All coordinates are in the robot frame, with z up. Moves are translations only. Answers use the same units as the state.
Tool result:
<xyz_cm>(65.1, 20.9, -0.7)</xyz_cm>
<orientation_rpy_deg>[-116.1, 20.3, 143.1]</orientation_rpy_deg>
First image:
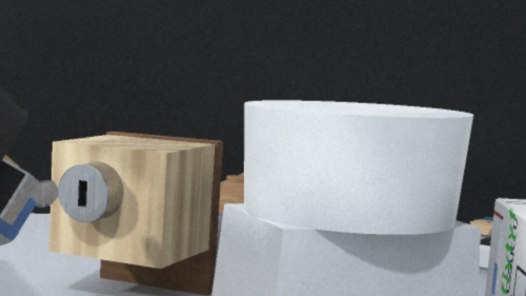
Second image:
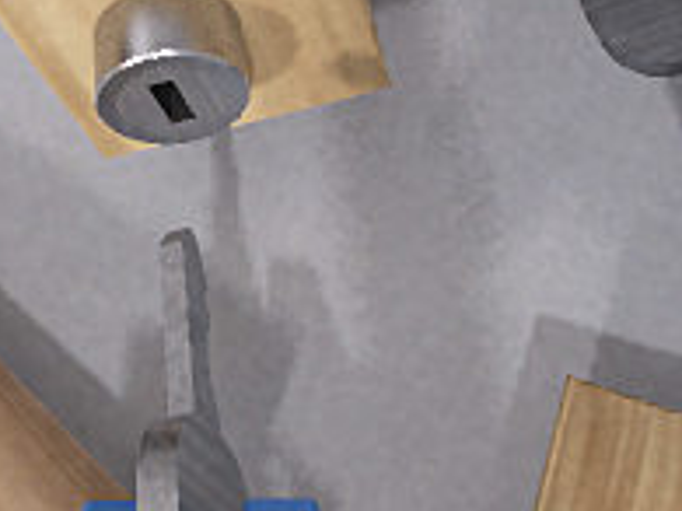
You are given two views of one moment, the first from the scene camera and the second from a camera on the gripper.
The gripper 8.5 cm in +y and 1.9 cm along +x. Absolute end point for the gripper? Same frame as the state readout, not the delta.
(67.0, 29.4, -0.7)
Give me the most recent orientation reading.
[-116.1, 20.3, 143.1]
